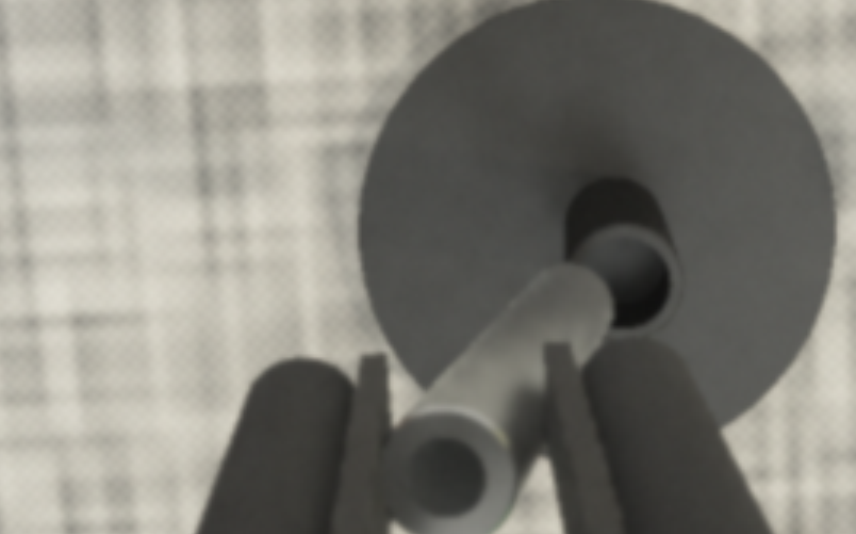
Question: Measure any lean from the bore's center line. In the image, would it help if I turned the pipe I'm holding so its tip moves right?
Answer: No

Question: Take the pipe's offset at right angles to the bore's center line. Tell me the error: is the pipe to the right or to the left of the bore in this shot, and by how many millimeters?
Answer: To the left, 7 millimeters

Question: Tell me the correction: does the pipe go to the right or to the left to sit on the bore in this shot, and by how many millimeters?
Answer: To the right, 7 millimeters

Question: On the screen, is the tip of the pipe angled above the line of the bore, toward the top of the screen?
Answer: No
